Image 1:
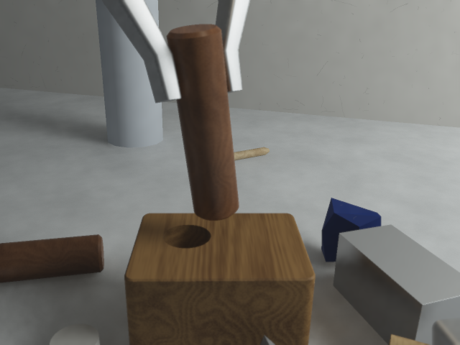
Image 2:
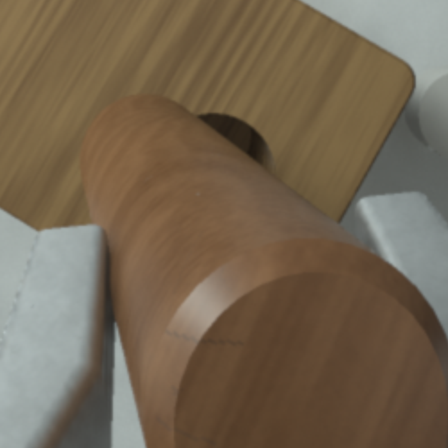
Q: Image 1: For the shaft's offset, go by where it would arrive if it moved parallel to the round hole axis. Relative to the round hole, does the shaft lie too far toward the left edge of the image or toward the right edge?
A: It lies too far toward the right edge.

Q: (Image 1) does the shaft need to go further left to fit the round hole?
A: yes

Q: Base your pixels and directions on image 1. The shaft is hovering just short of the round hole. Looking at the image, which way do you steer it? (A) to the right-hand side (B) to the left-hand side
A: B

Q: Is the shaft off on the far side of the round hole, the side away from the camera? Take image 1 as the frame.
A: Yes

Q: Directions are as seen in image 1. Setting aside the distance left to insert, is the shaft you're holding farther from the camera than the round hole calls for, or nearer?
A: Farther

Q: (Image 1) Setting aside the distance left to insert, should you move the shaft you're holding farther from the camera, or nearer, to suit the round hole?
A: Nearer

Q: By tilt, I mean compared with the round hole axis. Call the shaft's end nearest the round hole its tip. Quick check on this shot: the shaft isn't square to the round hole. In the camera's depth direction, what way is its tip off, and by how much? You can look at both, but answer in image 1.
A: Away from the camera, 5.4°

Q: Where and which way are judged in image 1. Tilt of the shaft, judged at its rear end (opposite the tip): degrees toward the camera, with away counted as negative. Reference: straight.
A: 5.4°

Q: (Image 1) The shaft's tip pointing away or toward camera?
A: away

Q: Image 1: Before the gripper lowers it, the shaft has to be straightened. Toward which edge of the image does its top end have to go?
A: Right

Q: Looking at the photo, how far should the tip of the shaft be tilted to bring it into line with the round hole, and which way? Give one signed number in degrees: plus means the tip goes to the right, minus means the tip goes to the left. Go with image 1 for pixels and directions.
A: -6.9°
